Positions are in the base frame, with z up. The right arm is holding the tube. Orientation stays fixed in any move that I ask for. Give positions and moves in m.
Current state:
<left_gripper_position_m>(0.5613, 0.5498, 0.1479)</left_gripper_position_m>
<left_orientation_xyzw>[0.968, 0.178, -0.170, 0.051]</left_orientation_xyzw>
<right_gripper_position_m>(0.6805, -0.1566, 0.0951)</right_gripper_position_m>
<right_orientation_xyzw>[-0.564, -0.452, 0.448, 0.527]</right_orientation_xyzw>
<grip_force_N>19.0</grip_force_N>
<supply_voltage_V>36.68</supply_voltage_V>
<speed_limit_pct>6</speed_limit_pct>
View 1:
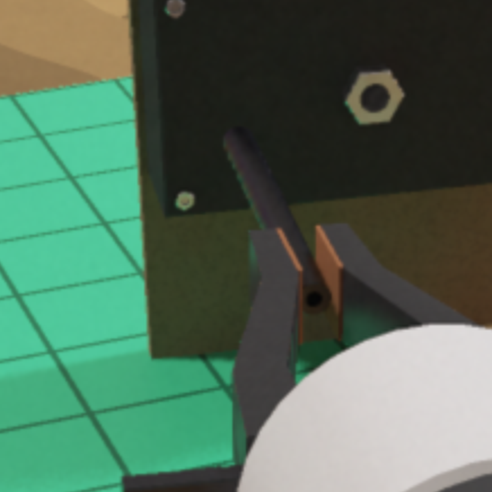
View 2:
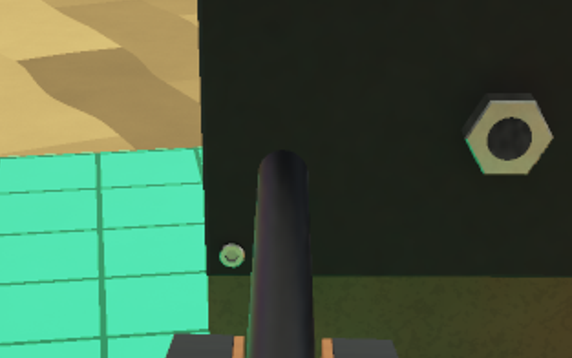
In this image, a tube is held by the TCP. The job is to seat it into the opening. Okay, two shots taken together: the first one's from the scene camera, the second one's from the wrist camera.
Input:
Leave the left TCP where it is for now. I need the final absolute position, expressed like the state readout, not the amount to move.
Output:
(0.5613, 0.5498, 0.1479)
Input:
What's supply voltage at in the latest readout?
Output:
36.68 V
